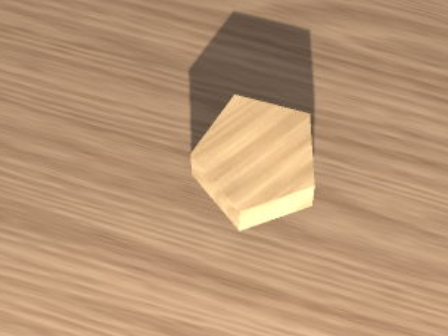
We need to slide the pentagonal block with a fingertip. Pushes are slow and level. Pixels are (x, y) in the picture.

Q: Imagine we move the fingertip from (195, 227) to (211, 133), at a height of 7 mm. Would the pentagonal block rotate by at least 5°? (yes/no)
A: yes
